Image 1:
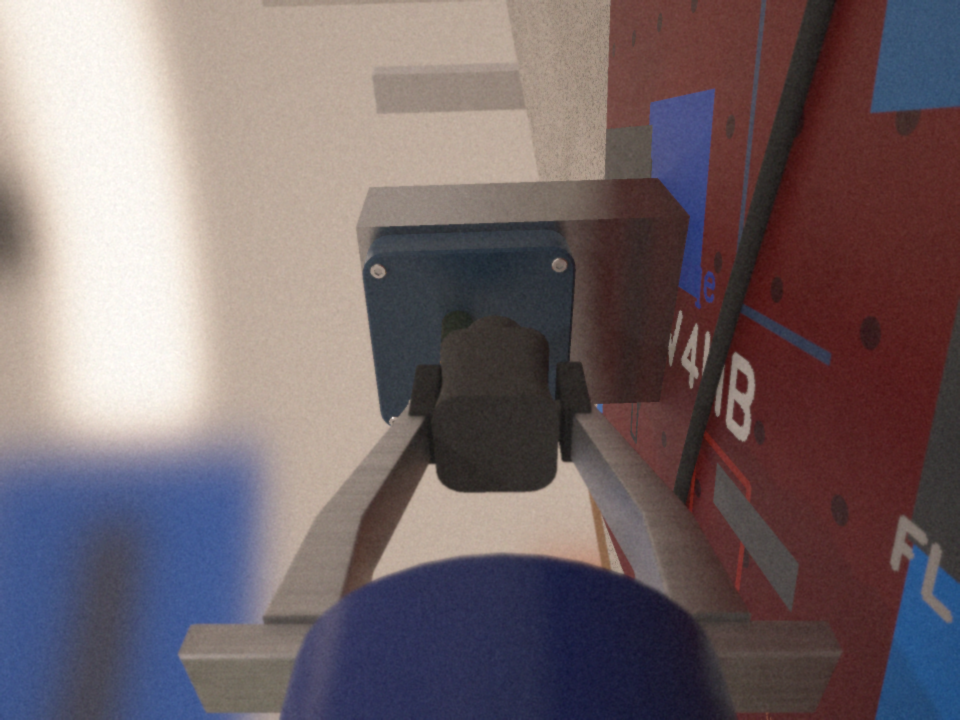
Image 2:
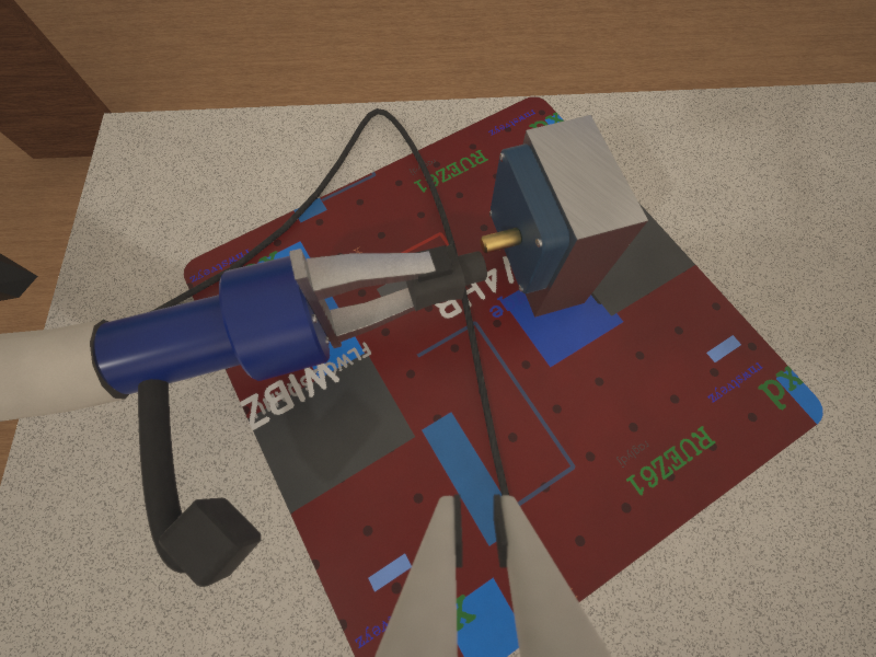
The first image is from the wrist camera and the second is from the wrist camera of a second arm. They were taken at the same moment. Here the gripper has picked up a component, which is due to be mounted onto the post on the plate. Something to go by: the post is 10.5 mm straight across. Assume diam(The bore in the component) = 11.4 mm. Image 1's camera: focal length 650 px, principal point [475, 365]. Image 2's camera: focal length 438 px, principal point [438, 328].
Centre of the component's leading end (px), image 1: [494, 342]
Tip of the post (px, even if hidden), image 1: [457, 362]
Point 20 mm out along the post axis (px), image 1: [458, 403]
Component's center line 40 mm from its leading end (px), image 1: [495, 429]
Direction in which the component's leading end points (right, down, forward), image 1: [0.02, -0.54, 0.84]
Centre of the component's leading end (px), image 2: [481, 265]
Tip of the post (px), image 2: [482, 245]
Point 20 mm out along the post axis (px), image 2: [450, 253]
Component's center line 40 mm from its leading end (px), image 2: [419, 281]
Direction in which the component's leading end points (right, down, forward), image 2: [0.95, -0.26, 0.14]
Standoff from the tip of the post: 1.8 mm
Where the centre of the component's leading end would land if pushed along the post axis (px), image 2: [484, 265]
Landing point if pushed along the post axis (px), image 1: [494, 339]
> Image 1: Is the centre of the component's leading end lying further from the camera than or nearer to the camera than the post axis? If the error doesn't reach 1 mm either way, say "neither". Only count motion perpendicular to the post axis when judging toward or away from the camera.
Nearer
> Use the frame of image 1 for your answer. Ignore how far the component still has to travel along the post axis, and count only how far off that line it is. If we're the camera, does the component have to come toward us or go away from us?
away from us
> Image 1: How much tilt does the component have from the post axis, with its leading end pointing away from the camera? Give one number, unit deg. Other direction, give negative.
0.7
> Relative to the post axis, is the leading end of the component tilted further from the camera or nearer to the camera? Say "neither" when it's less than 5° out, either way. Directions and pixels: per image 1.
neither
